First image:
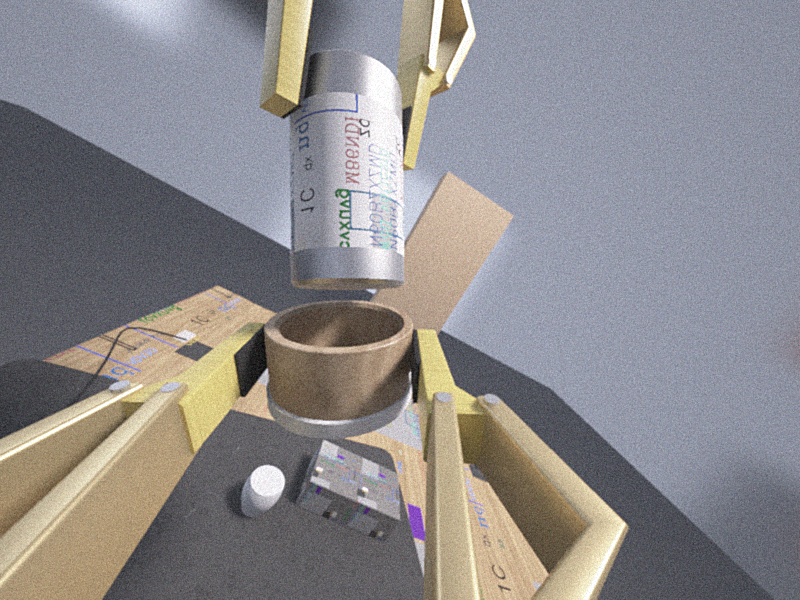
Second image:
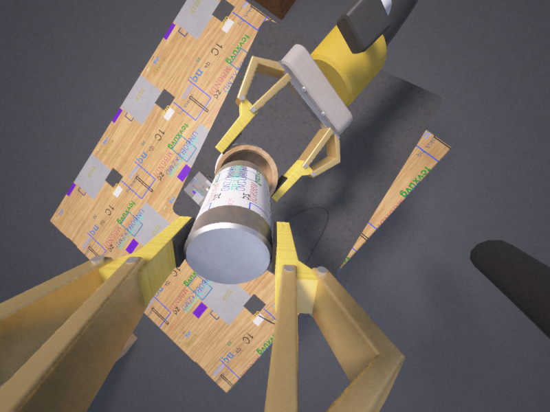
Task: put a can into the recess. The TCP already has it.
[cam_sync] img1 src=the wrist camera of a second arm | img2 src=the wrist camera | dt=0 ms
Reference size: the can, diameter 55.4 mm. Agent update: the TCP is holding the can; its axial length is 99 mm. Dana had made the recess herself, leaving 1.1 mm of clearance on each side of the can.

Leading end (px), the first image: [349, 287]
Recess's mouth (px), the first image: [342, 320]
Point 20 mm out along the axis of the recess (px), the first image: [341, 280]
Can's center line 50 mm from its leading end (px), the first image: [348, 188]
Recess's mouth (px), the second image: [247, 178]
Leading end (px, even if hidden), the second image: [242, 185]
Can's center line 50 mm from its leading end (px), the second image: [237, 213]
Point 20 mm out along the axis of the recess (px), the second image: [249, 181]
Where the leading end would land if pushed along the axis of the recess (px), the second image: [241, 182]
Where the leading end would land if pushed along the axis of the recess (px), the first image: [349, 314]
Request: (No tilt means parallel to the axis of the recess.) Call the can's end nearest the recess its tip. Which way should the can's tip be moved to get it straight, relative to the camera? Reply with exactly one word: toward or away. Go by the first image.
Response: away
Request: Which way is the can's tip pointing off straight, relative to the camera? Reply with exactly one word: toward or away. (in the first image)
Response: toward
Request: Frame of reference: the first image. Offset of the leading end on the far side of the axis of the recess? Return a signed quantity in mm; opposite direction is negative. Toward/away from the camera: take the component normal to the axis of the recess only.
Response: 7.6
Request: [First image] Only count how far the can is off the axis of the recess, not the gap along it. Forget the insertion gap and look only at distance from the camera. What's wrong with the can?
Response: Too far from the camera.
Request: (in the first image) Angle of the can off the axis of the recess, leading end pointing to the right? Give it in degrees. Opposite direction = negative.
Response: 0
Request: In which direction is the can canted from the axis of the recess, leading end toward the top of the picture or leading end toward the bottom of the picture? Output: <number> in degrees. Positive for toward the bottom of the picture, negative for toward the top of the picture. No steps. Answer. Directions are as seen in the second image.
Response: -15
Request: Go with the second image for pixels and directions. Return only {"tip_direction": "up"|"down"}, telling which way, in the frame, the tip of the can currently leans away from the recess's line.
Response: {"tip_direction": "up"}
